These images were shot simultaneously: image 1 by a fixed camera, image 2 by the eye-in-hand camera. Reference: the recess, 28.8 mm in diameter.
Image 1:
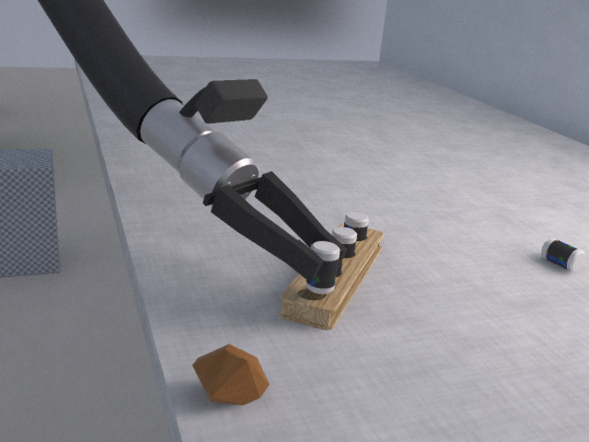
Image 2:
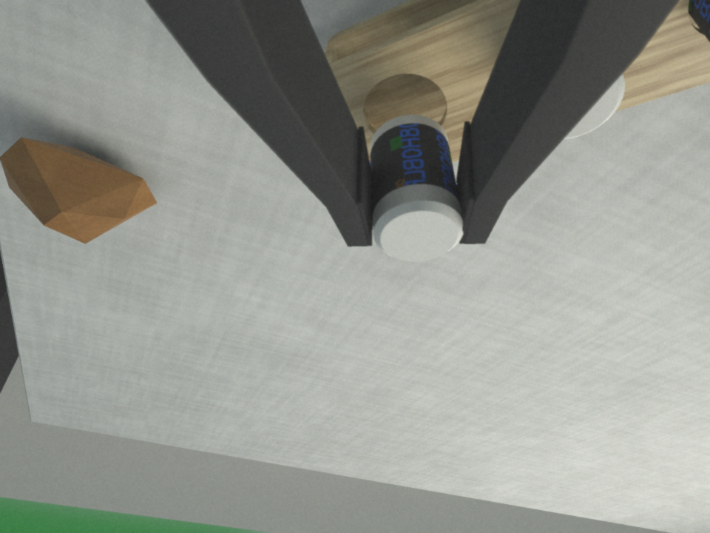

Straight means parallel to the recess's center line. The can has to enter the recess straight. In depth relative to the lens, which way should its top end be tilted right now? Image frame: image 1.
Toward the lens
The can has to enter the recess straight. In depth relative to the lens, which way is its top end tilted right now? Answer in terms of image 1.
Away from the lens
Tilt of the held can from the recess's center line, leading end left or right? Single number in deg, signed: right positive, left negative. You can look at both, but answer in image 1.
-2
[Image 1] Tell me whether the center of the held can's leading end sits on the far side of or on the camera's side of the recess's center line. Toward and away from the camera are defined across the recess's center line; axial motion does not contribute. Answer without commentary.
camera's side
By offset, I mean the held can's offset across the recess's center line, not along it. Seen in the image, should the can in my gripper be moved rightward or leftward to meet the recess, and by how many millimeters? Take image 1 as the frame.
Leftward, 7 mm
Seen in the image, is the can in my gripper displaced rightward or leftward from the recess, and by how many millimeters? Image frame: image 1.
Rightward, 7 mm
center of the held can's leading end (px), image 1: (319, 288)
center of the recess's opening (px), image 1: (311, 292)
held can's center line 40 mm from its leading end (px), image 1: (325, 249)
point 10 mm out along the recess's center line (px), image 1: (312, 283)
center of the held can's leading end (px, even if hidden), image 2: (408, 143)
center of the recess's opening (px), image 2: (404, 111)
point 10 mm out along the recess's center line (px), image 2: (405, 130)
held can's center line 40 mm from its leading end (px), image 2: (418, 230)
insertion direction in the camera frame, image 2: [0.04, -0.79, 0.61]
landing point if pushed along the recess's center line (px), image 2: (407, 129)
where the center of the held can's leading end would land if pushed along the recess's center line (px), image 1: (318, 295)
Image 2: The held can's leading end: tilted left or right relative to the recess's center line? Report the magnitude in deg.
left, 3 degrees
